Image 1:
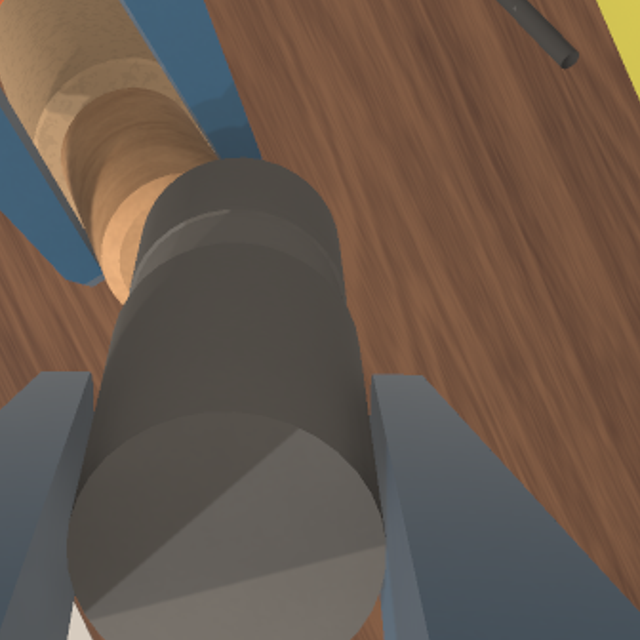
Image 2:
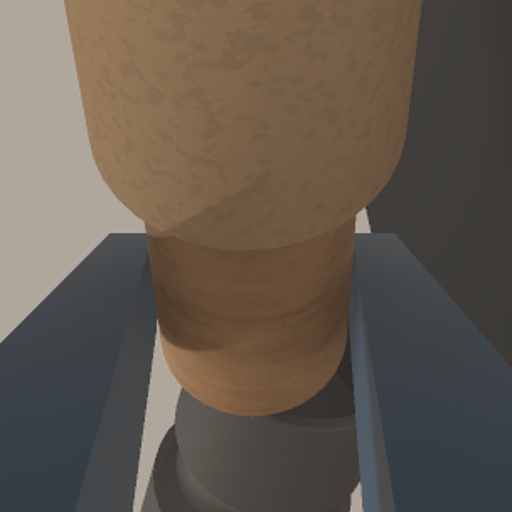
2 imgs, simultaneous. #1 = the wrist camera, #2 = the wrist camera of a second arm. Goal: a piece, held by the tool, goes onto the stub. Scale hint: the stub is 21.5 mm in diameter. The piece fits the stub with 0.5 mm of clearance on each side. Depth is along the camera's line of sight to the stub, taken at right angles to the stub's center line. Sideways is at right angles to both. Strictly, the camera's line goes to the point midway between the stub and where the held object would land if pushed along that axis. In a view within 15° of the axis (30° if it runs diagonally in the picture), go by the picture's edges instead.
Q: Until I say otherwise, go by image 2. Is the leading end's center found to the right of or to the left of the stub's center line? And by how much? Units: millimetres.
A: Right, 6 mm
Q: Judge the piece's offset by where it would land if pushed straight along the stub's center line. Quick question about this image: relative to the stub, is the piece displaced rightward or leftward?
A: It's displaced rightward.
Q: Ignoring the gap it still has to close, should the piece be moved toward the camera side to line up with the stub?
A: Yes
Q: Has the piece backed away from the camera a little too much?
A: Yes
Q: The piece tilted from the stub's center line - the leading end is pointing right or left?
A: Right
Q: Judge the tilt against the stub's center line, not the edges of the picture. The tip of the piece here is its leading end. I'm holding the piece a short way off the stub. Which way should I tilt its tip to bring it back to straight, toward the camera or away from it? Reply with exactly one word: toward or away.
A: toward
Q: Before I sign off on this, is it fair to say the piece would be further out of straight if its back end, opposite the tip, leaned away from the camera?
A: No
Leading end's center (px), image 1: (239, 251)
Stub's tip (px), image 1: (185, 255)
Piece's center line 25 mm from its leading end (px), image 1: (236, 333)
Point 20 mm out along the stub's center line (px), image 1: (222, 321)
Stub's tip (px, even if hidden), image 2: (254, 337)
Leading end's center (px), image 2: (307, 337)
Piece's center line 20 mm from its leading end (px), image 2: (271, 432)
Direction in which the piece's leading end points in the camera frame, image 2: [0.22, -0.74, -0.63]
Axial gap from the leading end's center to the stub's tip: 3 mm
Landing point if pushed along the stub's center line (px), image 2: (307, 323)
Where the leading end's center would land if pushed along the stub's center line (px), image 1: (233, 240)
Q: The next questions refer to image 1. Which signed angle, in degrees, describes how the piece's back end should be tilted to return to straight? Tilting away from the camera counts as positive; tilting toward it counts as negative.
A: +9°
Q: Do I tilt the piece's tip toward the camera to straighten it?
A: Yes.
